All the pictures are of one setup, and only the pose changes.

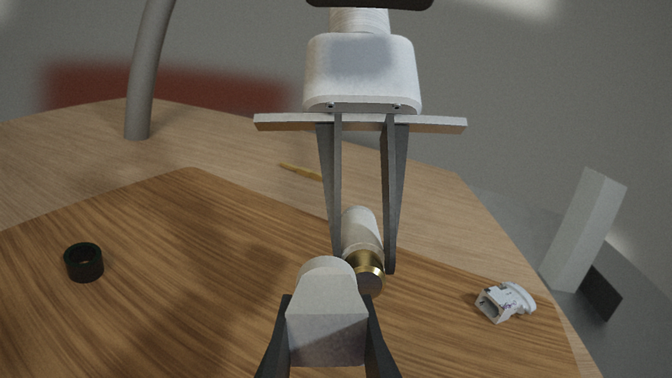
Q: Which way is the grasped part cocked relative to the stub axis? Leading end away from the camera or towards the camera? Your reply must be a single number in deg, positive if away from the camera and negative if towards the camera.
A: 0

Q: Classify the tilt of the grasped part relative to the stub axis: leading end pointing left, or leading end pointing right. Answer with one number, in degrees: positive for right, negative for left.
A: -3

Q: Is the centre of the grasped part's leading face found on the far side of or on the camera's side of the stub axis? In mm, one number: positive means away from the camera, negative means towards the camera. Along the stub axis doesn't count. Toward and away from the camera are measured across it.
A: -4

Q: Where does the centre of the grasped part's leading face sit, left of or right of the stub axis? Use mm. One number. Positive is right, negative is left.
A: -17

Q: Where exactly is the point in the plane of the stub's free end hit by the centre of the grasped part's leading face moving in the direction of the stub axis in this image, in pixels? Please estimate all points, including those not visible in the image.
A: x=326, y=280

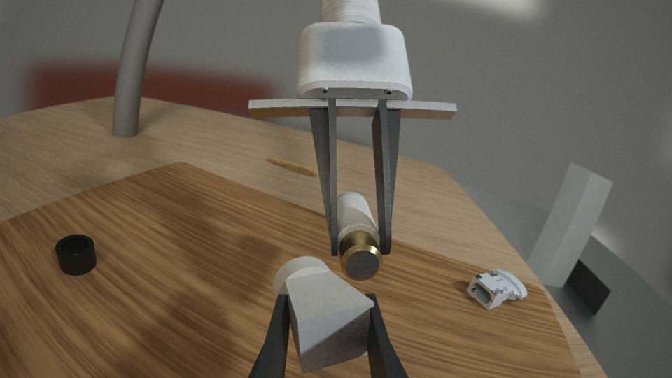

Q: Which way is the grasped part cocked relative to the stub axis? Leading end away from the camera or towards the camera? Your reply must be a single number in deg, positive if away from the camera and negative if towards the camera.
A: -1

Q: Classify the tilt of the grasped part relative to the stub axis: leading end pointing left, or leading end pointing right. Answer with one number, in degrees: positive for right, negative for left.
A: -21

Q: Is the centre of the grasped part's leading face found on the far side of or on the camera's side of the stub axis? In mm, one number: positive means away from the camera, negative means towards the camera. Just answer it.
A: 3

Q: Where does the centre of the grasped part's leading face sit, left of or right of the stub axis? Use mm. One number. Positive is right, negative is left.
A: -27

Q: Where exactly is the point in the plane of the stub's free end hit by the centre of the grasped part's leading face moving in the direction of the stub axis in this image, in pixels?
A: x=302, y=273

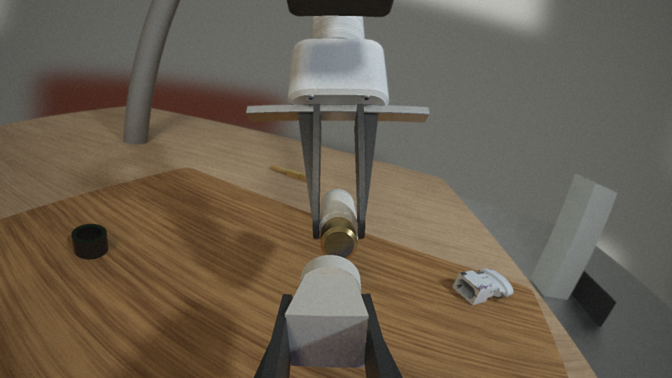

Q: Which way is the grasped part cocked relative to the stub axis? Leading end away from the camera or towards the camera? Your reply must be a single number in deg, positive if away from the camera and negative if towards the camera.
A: -4

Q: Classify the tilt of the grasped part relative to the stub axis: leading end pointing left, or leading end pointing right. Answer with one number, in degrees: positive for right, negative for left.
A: 1

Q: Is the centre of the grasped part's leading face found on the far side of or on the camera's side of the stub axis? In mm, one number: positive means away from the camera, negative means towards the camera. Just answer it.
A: 4

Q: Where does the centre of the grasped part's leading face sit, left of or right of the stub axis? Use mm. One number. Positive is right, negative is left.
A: -4

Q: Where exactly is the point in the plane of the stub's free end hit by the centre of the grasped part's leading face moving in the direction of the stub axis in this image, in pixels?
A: x=330, y=253
